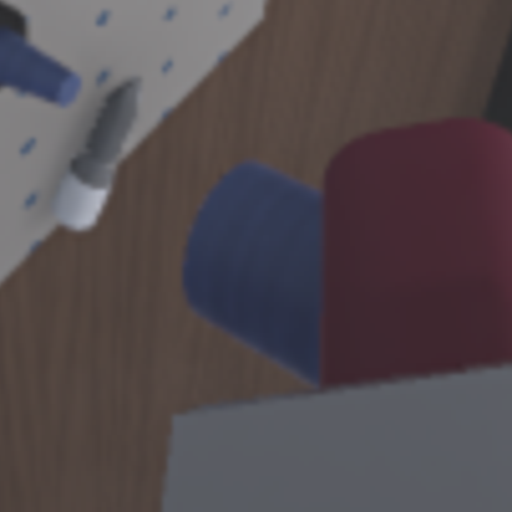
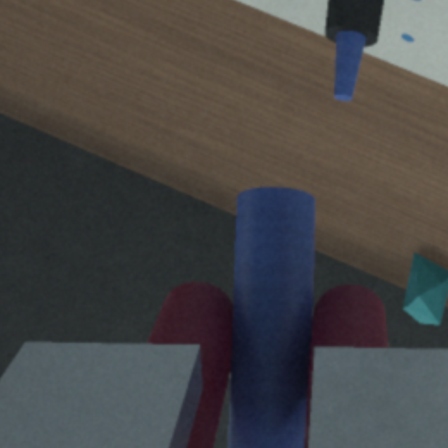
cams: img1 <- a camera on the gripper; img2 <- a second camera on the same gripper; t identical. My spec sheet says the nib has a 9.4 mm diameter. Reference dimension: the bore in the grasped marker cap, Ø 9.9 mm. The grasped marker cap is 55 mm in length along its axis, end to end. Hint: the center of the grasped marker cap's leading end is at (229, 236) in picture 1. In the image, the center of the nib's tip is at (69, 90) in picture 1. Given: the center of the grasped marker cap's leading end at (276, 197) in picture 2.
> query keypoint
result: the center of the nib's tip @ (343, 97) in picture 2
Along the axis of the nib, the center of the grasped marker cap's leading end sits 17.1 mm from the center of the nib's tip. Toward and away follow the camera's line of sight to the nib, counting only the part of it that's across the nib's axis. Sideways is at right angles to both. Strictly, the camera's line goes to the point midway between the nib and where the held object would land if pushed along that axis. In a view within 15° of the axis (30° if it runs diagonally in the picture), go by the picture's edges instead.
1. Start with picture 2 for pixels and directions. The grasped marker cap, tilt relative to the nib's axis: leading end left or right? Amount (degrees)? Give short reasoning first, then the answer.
Leading end at (276, 197)
30 mm back along its center line: (270, 393)
If it were straight, that would be at (249, 391)
The difference has a component of 21.7 px right
At about 6.72 px/mm, that's 21.7 / 6.72 = 3.2 mm
Its back end leans asin(3.2 / 30) = 6° that way, so its leading end points left
So: 6° left

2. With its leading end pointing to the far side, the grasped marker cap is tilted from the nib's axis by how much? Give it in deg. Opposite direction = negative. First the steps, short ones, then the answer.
If it were straight, the grasped marker cap would be seen about 79° from end-on
It's seen about 75° from end-on
Its back end leans 79 - 75 = 4° to the near side, so its leading end points to the far side
So: 4
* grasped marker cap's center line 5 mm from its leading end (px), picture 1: (274, 260)
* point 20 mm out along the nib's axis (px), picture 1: (247, 178)
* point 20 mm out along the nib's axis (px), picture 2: (326, 223)
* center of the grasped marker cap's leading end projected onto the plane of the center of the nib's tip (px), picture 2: (291, 90)
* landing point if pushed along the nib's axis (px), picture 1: (83, 158)

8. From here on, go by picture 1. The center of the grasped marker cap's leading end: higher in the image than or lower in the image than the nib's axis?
lower

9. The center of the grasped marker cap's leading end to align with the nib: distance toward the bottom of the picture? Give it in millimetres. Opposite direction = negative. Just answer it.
-4.3
